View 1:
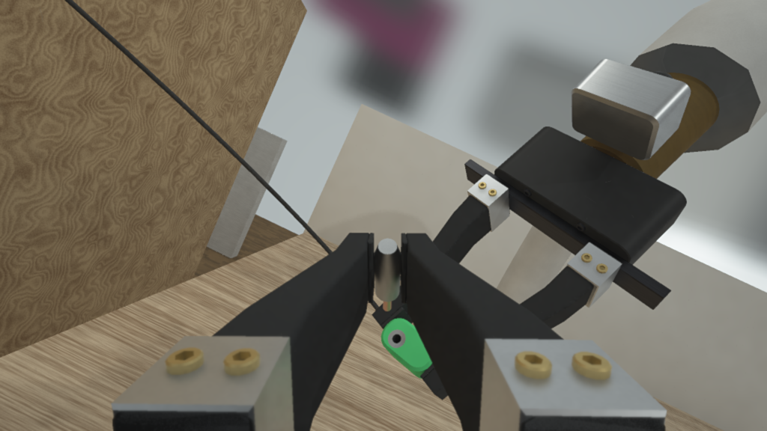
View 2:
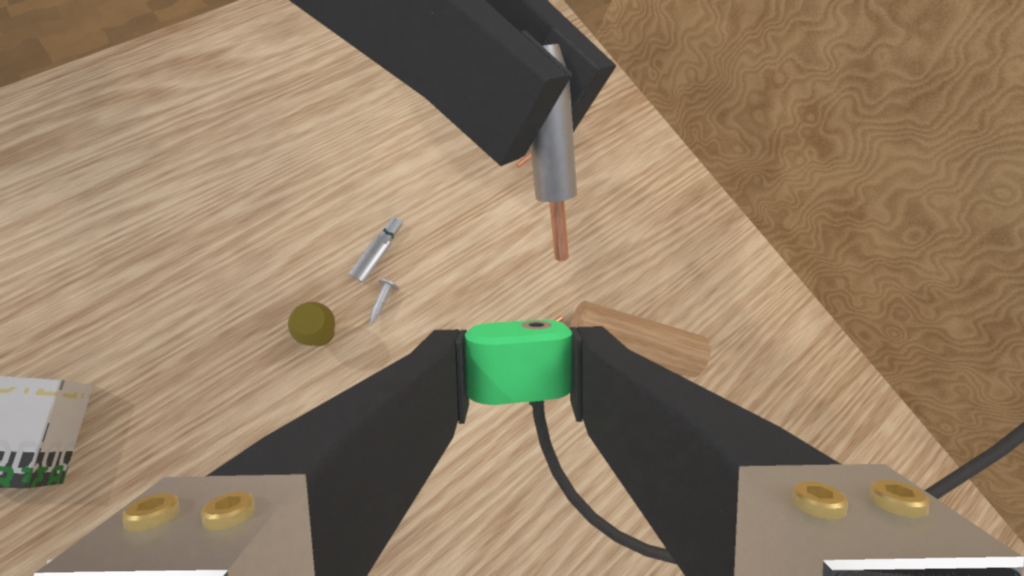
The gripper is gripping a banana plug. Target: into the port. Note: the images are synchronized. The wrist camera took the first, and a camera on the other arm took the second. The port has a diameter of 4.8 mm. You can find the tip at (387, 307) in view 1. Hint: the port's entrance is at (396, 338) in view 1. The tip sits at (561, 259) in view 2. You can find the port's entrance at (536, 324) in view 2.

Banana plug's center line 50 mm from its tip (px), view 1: (387, 251)
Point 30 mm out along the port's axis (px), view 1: (381, 318)
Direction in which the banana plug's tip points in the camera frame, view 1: [0.01, 0.63, 0.78]
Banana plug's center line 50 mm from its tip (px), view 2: (544, 62)
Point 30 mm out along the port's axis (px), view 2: (536, 222)
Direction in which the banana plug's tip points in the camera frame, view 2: [0.12, 0.90, 0.42]
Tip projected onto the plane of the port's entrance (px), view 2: (561, 330)
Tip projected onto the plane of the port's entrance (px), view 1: (396, 322)
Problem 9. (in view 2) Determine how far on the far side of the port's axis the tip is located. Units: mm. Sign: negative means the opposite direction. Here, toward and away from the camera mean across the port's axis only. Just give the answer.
-5.0
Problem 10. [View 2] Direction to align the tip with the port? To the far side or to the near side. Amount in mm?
Far side, 5.0 mm
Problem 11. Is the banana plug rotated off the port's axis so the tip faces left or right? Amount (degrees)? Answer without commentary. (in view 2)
Right, 5°
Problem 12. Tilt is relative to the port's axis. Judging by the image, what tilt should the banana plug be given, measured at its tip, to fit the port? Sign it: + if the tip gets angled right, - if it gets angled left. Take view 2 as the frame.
-5°
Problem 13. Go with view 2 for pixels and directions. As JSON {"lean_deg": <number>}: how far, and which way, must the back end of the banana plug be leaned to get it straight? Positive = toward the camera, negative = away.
{"lean_deg": -14}
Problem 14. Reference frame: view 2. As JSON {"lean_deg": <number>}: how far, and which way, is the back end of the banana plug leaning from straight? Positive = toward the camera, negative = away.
{"lean_deg": 14}
